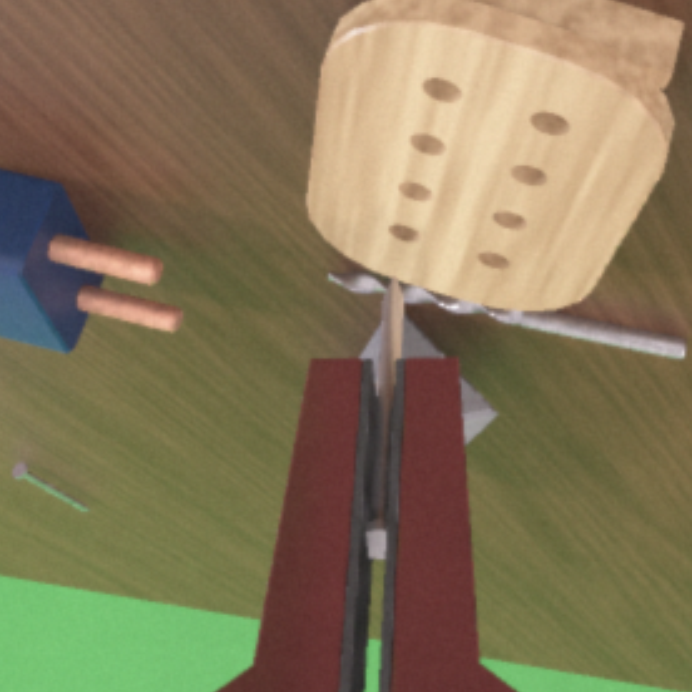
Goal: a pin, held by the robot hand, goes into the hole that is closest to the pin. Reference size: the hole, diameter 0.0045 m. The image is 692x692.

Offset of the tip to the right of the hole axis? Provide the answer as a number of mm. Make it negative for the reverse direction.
1.2
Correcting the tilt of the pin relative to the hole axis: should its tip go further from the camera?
no
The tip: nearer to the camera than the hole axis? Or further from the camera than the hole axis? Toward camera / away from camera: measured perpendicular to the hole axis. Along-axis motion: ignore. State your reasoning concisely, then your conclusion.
Tip at (394, 276), hole at (442, 90)
Gap along the axis ≈ 21.0 mm
Pushed straight in, it lands at (446, 111)
Its miss has a component of 18.9 px further from the camera
Scale that way ≈ 4.75 px/mm
Offset = 18.9 / 4.75 = 4.0 mm
Answer: further
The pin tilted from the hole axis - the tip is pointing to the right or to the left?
left
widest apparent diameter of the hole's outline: 41 px
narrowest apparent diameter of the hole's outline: 22 px
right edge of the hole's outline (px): (461, 96)
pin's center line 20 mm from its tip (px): (385, 434)
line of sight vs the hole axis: 58°
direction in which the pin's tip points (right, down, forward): [-0.01, -0.72, 0.69]
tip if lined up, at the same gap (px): (388, 258)
